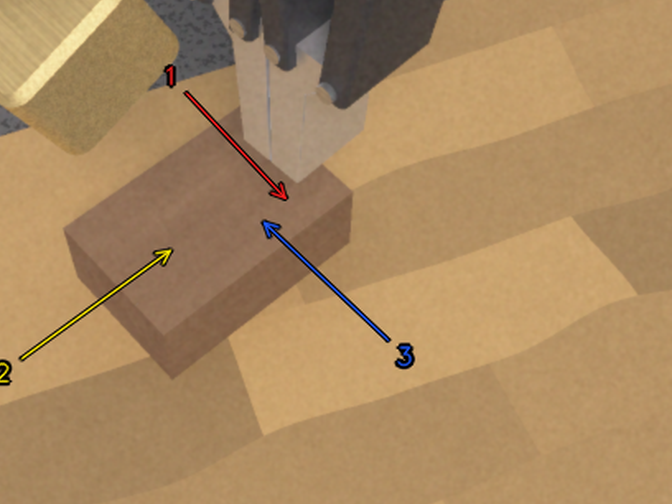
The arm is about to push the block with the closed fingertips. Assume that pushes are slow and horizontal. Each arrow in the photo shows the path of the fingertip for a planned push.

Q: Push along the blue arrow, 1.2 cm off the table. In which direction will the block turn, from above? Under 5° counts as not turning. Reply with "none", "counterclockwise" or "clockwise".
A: counterclockwise
